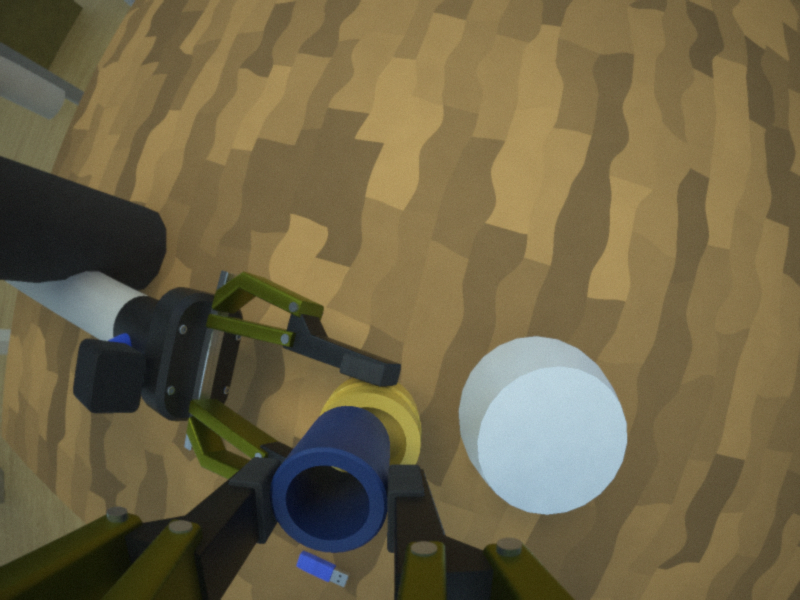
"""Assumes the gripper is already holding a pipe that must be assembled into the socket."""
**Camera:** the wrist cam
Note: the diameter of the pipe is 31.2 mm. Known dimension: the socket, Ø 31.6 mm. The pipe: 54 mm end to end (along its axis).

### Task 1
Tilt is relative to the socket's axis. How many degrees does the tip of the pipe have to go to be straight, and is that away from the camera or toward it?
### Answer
2°, toward the camera
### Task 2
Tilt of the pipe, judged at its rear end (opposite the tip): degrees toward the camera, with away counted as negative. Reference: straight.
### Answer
2°
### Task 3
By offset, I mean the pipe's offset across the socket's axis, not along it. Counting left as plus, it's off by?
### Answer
6.8 mm
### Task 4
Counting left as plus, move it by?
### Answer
-6.8 mm
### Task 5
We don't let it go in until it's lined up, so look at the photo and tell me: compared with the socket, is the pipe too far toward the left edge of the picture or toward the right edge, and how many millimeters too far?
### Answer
Toward the left edge, 6.8 mm
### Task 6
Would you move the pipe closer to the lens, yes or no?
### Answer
No
